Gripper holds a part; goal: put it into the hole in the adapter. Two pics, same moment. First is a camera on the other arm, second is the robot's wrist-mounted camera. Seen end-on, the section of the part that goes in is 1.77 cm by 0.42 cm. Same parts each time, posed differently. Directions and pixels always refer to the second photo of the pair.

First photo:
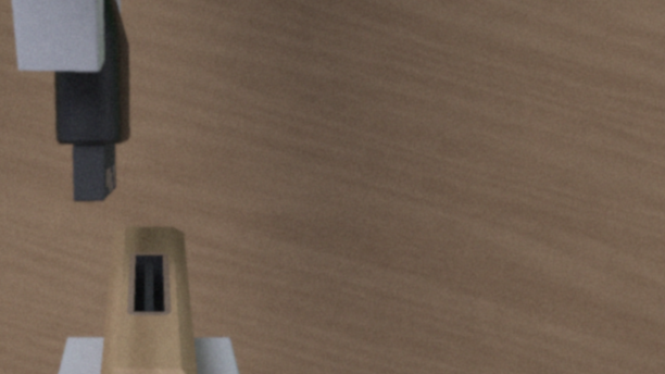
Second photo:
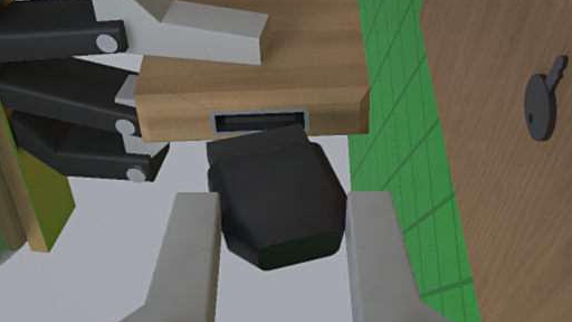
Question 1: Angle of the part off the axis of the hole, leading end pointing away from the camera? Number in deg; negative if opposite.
2

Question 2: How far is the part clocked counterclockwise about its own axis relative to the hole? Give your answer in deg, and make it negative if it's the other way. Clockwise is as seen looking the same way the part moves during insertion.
-3

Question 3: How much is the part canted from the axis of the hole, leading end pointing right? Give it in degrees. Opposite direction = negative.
-16

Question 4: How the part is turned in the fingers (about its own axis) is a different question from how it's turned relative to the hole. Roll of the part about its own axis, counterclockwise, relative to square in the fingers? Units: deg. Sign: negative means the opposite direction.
0

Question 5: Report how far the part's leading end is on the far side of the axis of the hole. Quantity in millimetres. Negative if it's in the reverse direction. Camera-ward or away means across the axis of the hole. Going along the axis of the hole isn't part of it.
-7.6

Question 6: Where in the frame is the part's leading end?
[254, 140]

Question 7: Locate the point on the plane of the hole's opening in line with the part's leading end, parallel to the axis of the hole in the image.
[256, 92]

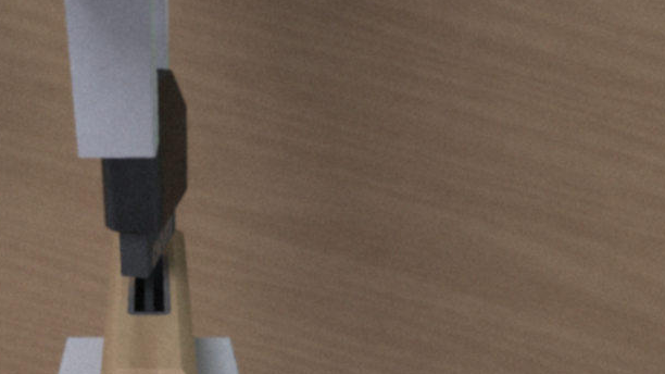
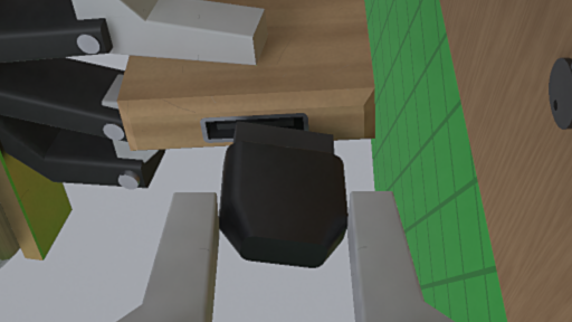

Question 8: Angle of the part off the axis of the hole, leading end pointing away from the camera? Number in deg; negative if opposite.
2

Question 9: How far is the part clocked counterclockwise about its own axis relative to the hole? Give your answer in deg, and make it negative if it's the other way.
-15

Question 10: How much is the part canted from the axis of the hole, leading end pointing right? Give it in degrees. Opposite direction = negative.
-1

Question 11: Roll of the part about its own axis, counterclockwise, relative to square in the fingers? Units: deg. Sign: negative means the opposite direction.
-11

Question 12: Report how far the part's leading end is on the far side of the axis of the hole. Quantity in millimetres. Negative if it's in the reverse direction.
-0.5

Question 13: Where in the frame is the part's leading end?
[283, 135]

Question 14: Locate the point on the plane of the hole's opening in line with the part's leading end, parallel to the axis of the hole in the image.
[283, 127]

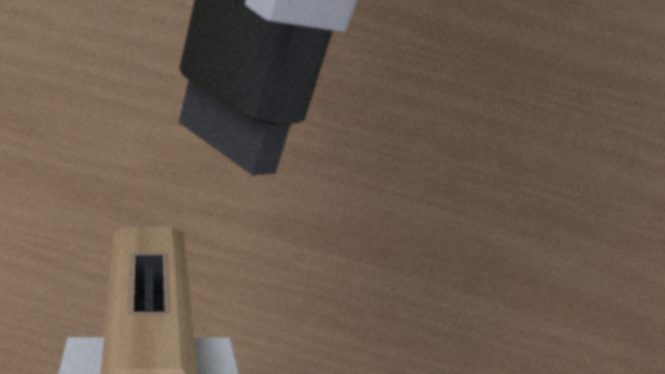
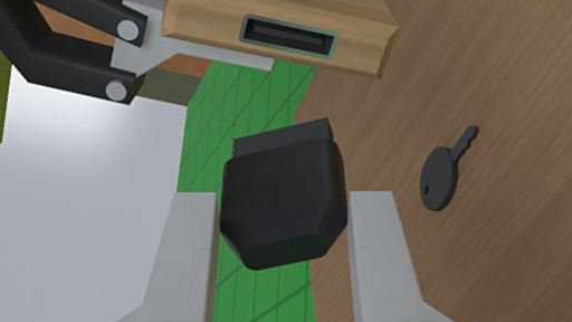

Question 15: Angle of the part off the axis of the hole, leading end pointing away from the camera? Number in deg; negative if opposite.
-9

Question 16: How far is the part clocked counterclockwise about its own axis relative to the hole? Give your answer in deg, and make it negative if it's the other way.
32

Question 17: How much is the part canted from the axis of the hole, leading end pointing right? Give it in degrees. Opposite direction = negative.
8

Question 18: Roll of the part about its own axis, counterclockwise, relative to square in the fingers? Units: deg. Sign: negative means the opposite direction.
17

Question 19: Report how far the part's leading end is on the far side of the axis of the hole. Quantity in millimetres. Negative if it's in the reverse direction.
9.1

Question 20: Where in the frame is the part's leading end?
[283, 135]

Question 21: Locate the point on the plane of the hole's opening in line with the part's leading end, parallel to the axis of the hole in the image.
[272, 82]

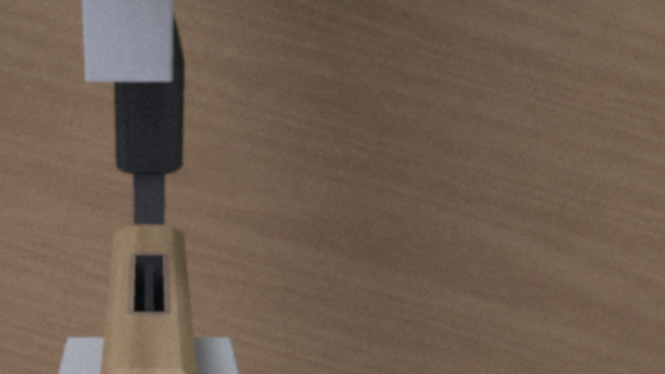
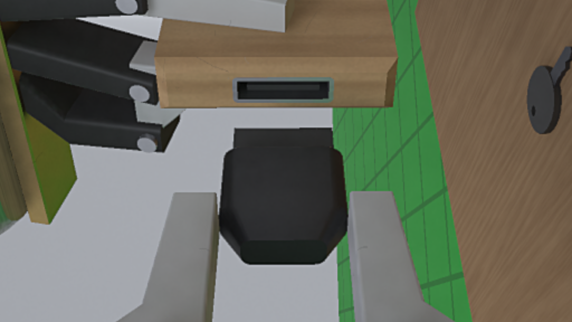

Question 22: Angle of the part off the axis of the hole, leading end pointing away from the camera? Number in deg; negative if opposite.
0

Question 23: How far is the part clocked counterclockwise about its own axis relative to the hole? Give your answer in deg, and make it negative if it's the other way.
0

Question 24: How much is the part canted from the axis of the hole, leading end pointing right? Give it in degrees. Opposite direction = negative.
0

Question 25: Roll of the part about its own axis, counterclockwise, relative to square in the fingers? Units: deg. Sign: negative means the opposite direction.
0

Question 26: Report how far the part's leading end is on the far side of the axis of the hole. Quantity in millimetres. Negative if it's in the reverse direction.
0.0

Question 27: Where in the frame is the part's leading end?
[283, 135]

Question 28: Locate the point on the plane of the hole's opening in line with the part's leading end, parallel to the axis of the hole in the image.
[283, 90]

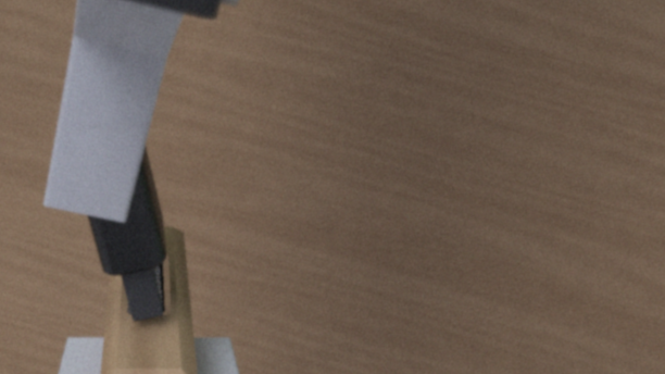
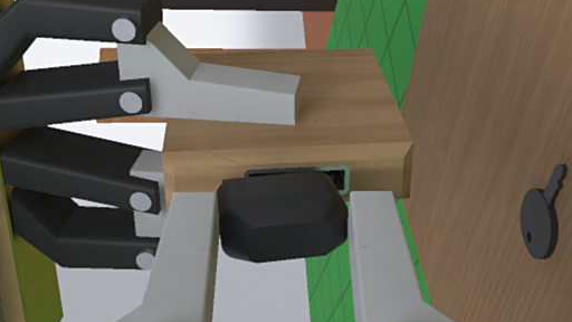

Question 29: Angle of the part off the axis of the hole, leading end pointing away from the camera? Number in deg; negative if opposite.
13

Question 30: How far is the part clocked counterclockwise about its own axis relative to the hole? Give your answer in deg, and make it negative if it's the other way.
2

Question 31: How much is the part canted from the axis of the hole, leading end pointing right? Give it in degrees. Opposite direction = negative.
-5

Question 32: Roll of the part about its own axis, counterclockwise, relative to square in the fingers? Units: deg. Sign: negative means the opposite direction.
3

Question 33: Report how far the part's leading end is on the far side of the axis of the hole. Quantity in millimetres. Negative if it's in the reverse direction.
-0.8

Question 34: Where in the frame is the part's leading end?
[270, 185]

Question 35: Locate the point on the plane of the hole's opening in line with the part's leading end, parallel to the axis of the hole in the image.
[270, 181]

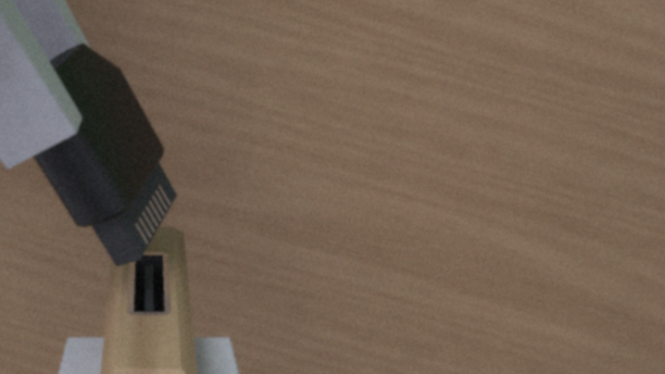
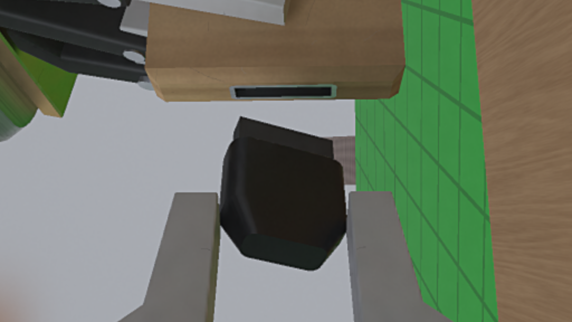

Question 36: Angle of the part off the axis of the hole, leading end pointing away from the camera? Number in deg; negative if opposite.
28

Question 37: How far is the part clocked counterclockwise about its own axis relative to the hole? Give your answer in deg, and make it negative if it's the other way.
-21

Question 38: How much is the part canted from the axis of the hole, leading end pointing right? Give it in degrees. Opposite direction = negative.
0

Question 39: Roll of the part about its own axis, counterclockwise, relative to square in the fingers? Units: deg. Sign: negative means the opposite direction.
-19

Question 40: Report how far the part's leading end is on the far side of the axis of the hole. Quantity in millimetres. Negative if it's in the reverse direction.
0.0

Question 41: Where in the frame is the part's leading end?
[283, 135]

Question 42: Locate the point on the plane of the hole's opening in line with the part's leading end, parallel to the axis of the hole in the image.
[283, 91]
